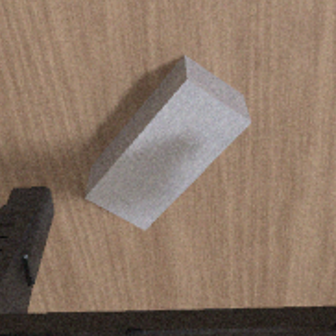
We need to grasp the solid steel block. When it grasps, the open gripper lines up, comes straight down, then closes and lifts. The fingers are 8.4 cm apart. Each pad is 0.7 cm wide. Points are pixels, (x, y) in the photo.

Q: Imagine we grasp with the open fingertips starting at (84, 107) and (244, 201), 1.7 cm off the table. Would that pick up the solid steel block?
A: Yes
